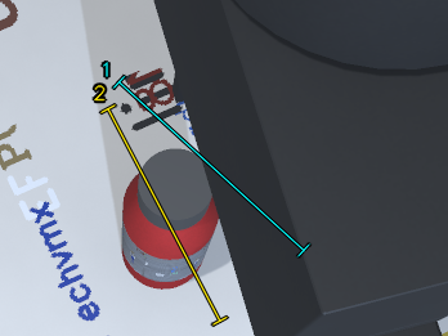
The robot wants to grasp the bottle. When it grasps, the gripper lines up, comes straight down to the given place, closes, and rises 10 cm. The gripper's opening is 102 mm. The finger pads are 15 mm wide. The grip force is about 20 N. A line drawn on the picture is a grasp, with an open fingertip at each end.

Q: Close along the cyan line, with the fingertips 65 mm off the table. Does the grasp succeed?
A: No.
